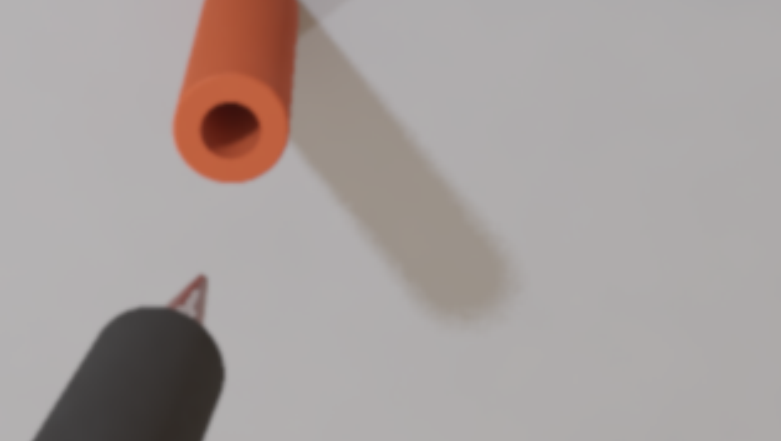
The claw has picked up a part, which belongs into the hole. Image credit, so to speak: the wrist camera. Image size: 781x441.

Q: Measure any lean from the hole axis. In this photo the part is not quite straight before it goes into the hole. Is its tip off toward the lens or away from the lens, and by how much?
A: Away from the lens, 7°
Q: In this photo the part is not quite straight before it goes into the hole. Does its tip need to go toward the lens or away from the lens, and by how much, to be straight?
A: Toward the lens, 7°
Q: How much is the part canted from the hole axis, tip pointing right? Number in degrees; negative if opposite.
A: 6
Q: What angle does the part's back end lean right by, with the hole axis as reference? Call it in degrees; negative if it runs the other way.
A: -6
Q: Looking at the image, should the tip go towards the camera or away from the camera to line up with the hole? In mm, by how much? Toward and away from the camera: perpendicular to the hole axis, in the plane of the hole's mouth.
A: away, 5.0 mm
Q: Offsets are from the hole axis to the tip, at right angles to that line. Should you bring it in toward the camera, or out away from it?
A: Out away from it
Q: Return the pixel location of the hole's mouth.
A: (230, 130)
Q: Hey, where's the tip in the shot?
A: (201, 280)
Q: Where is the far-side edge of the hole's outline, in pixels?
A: (225, 158)
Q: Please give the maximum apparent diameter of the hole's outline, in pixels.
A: 61 px
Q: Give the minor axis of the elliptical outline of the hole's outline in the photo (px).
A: 57 px
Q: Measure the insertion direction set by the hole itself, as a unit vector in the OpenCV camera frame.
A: [0.14, -0.53, 0.84]
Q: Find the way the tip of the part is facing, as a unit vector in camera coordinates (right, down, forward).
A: [0.23, -0.40, 0.89]
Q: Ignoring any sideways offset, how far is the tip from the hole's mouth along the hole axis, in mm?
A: 60.9 mm
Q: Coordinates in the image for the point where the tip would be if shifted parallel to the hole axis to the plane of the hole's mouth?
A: (233, 99)
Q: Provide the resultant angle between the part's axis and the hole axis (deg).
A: 9 degrees
